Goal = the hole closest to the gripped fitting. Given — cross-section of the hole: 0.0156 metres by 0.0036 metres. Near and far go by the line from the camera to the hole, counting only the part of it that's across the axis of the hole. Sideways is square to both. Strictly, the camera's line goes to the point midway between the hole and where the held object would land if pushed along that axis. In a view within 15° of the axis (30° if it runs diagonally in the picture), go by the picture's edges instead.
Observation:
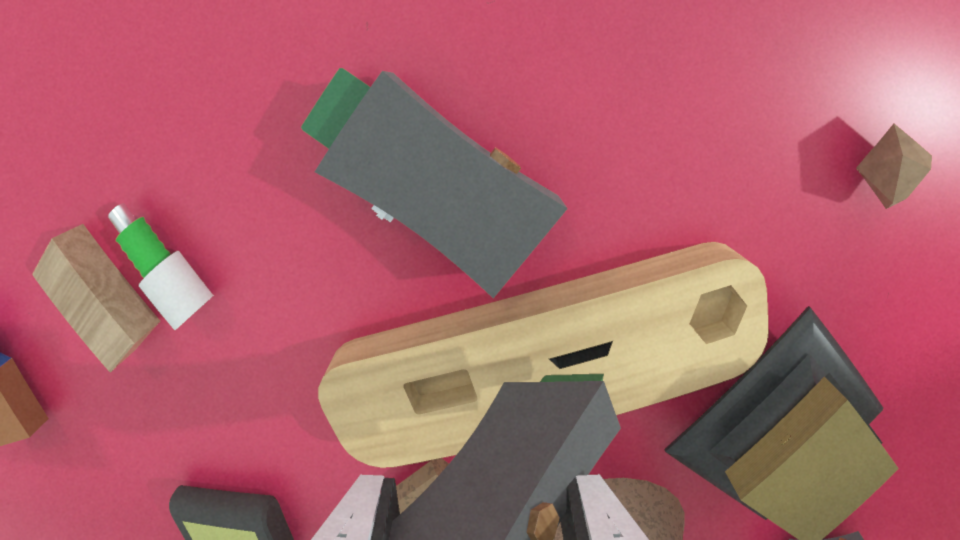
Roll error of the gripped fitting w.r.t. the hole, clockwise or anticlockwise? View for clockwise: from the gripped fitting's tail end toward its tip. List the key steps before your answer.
Across its tip, its midline runs from (549, 380) to (605, 379)
Matched to the hole, that would run from (548, 377) to (605, 382)
So it's rolled about 7° anticlockwise
Answer: Anticlockwise
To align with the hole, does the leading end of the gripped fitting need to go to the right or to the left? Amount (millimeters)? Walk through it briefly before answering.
Tip at (576, 380), hole at (582, 356)
Gap along the axis ≈ 7.2 mm
Pushed straight in, it lands at (571, 363)
Its miss has a component of 12.7 px to the left
Scale that way ≈ 4.35 px/mm
Offset = 12.7 / 4.35 = 2.9 mm
Answer: Right, 2.9 mm
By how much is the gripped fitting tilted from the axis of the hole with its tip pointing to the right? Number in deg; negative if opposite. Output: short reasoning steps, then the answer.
Tip at (576, 380)
30 mm back along its center line: (510, 480)
If it were straight, that would be at (604, 473)
The difference has a component of 94.4 px to the left
At about 5.72 px/mm, that's 94.4 / 5.72 = 16.5 mm
Its tail end leans asin(16.5 / 30) = 33° that way, so its tip points to the right
Answer: 33
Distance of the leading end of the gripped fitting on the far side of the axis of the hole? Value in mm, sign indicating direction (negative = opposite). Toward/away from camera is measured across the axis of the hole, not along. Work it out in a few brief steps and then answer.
Tip at (576, 380), hole at (582, 356)
Gap along the axis ≈ 7.2 mm
Pushed straight in, it lands at (571, 363)
Its miss has a component of 2.9 px further from the camera
Scale that way ≈ 3.66 px/mm
Offset = 2.9 / 3.66 = 0.8 mm
Answer: 0.8
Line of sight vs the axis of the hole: 32 degrees
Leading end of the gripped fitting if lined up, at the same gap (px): (588, 372)
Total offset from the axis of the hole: 3.0 mm
